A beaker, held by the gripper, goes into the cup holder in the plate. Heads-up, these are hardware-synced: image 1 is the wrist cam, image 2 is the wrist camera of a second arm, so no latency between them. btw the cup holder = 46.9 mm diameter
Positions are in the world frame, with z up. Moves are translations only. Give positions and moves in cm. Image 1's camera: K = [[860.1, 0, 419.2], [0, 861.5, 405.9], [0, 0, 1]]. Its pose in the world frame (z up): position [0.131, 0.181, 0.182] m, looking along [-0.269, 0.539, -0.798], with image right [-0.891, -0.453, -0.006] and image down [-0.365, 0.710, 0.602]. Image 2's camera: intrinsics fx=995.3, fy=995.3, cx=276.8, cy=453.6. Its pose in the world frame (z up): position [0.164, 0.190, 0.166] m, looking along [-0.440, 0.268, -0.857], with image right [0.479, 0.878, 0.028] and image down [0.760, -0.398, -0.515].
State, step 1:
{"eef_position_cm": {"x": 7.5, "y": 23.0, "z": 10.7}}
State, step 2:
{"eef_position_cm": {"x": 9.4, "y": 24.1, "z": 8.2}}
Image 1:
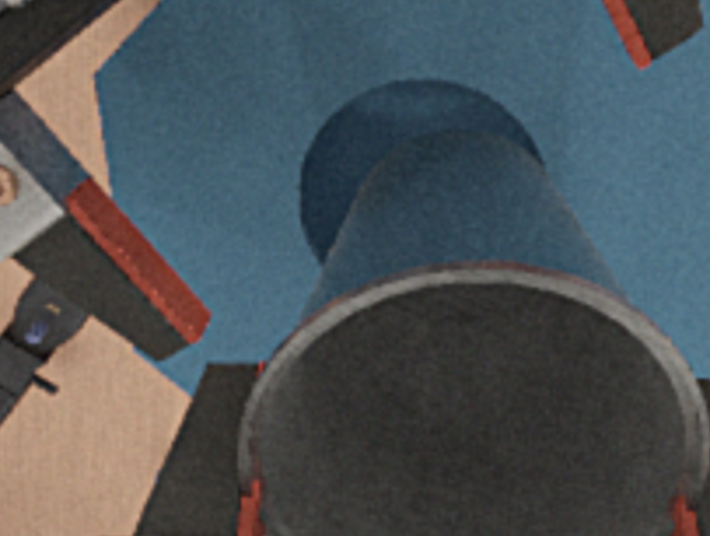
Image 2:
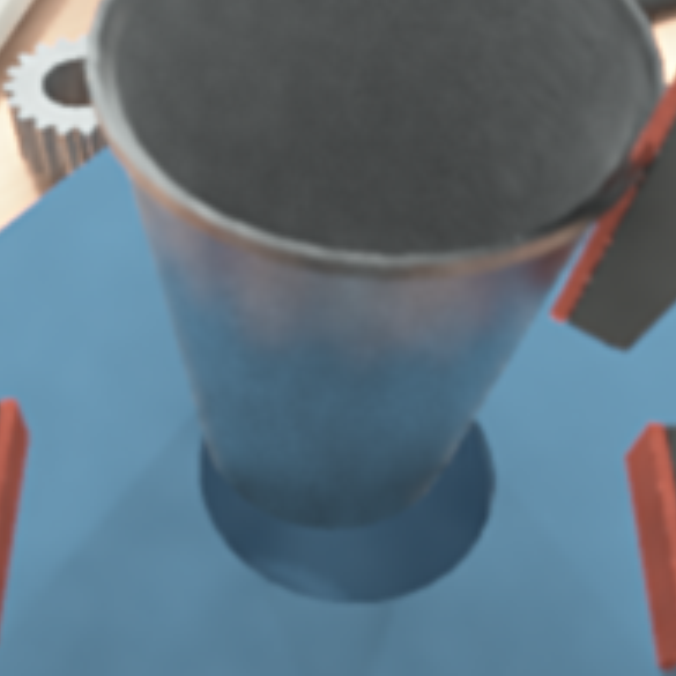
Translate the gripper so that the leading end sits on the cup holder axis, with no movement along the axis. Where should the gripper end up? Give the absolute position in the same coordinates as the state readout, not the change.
{"x": 10.1, "y": 24.1, "z": 8.2}
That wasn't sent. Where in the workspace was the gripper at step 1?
{"x": 7.5, "y": 23.0, "z": 10.7}
